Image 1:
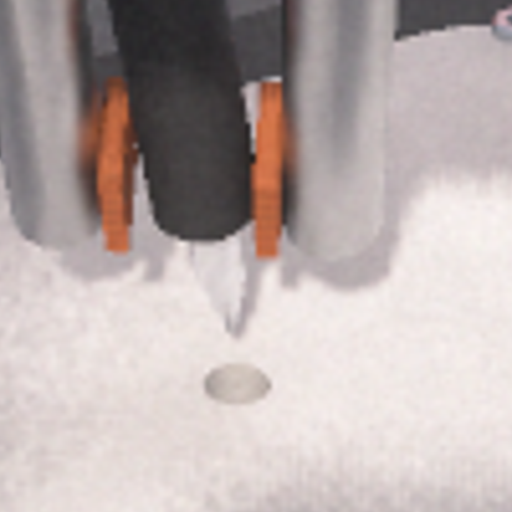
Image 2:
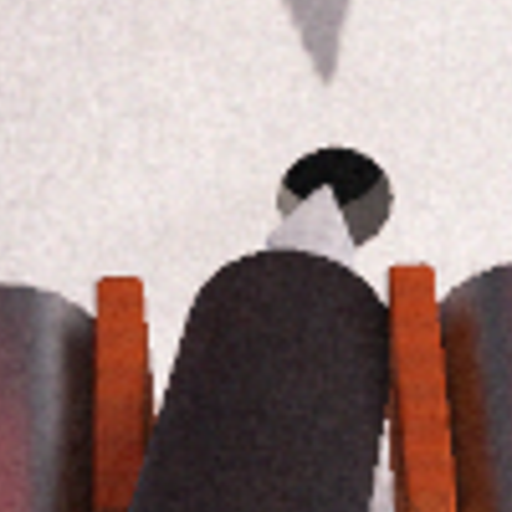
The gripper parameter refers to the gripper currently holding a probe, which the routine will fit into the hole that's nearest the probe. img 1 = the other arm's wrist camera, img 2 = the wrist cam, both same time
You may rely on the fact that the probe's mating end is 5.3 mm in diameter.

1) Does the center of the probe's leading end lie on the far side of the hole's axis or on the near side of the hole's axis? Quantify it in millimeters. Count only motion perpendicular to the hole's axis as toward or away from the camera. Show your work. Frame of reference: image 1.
Image 1: tip at x=232, y=331, hole at x=236, y=384
Image 2: tip at x=325, y=191, hole at x=334, y=200
Let g be the gap along the axis, d the offset away from image 1's camera, and s the offset to the right in image 1
s ≈ -0.6 mm
In image 1 it looks 5.5 mm out along the axis: 0.78 g + 0.63 d = 5.5
In image 2 it looks -0.6 mm out along the axis: 0.42 g - 0.91 d + 0.02 s = -0.6
Solving: g = 4.8 mm, d = 2.8 mm
Answer: 2.8 mm to the far side

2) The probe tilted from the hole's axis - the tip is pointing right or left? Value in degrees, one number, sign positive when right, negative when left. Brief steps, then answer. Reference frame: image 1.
Tip at x=232, y=331
30 mm back along its center line: x=187, y=102
If it were straight, that would be at x=234, y=90
The difference has a component of 46.7 px left
At about 10.2 px/mm, that's 46.7 / 10.2 = 4.6 mm
Its back end leans asin(4.6 / 30) = 9° that way, so its tip points right
Answer: 9

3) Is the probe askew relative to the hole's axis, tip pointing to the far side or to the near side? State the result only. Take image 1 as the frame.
far side
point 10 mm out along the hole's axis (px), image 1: x=237, y=309
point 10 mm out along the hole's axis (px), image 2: x=342, y=272
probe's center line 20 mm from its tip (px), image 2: x=283, y=371
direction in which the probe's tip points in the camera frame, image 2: [0.11, -0.49, 0.86]
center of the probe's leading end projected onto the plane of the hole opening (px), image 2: x=321, y=158
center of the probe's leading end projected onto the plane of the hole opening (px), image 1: x=231, y=367
